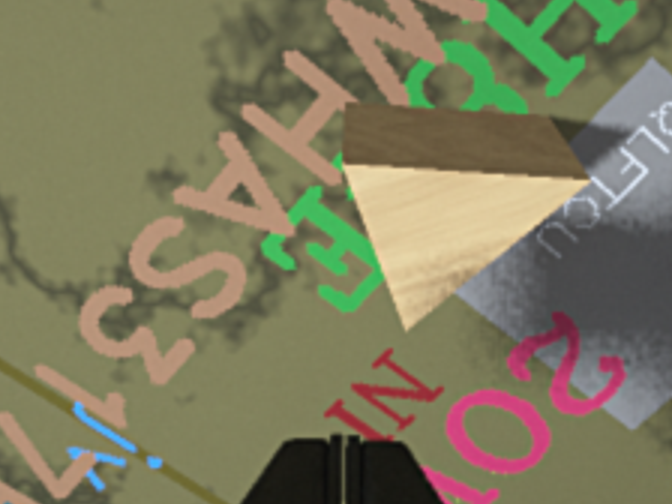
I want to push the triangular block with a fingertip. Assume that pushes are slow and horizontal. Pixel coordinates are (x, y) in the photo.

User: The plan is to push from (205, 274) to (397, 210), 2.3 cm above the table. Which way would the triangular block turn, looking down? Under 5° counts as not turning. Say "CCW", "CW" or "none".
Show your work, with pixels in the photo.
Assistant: In the photo, it goes mostly right.
The center of mass is at (436, 188). Projected to the push's height, it's at (438, 198).
The push's line passes through the center of mass.
Pushing right, through the center of mass, slides it with almost no turn.
Answer: none
